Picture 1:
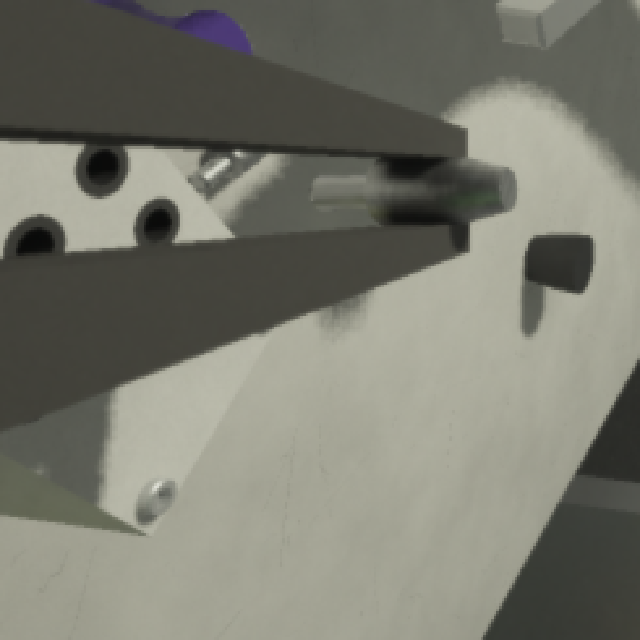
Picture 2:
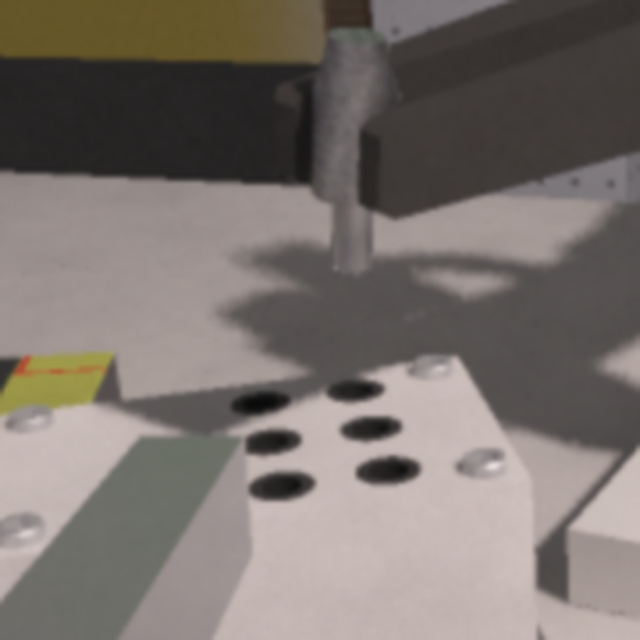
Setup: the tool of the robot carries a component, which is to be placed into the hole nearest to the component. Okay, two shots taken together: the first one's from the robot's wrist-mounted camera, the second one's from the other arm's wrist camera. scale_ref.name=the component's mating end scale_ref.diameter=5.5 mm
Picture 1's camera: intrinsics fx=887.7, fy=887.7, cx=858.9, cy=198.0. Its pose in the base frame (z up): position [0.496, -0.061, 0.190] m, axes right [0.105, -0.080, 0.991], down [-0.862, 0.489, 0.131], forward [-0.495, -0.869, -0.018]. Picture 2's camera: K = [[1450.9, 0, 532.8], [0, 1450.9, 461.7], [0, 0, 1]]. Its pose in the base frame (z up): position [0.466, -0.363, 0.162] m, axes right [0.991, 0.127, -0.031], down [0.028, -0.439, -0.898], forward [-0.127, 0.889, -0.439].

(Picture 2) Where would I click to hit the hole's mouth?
[388, 470]
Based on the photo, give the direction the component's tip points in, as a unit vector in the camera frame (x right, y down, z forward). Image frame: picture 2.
[-0.09, 0.85, 0.52]
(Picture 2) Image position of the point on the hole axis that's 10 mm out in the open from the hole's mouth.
[383, 408]
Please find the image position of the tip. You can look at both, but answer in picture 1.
[317, 193]
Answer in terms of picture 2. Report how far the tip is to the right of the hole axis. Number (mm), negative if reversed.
-2.8
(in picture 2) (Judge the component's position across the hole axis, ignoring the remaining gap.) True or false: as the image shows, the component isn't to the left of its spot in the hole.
False
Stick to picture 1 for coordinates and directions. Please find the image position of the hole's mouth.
[102, 167]
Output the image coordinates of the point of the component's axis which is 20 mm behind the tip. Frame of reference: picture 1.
[438, 190]
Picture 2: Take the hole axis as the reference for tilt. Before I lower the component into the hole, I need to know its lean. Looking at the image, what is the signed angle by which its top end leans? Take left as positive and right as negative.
-6°
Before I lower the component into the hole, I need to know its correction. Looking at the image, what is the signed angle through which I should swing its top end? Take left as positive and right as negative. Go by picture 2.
6°
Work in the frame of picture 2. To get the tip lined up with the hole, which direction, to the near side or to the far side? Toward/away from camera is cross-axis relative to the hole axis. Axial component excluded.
far side
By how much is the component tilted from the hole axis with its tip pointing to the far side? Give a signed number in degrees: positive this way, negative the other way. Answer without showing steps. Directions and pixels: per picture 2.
6
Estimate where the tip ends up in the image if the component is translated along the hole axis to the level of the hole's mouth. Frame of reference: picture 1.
[124, 167]
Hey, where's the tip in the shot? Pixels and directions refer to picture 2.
[351, 269]
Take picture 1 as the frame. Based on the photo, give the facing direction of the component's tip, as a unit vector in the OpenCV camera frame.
[-1.00, 0.02, 0.02]
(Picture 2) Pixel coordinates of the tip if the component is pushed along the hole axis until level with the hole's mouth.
[370, 481]
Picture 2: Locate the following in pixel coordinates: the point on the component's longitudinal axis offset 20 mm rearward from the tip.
[355, 126]
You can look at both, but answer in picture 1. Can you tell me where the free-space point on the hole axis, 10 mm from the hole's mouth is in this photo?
[164, 175]
